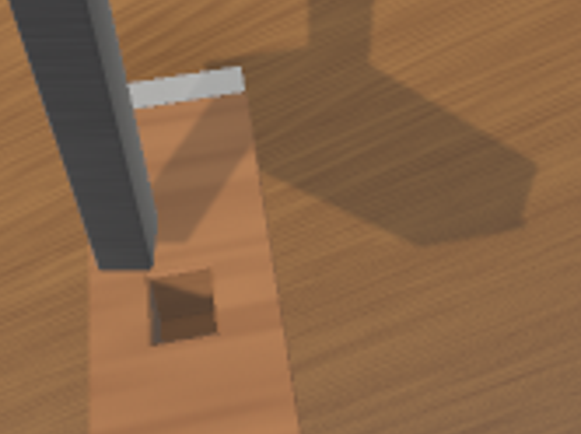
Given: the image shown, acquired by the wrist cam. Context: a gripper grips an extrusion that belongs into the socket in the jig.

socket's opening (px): [182, 303]
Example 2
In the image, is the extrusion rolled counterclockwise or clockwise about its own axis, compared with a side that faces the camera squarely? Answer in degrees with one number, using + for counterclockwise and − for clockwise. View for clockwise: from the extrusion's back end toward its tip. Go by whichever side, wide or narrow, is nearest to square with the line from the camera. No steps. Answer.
-22
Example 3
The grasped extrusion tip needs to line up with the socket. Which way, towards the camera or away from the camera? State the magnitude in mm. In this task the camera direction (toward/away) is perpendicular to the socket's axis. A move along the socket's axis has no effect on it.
towards, 10.5 mm
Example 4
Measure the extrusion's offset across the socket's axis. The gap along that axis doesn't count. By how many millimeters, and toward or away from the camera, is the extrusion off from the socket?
10.5 mm away from the camera.
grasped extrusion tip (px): [128, 243]
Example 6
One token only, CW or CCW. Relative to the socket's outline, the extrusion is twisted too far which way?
CW
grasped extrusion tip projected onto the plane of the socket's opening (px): [133, 262]
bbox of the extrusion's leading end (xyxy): [97, 216, 158, 271]
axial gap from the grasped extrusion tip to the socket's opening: 7.6 mm
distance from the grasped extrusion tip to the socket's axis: 12.5 mm
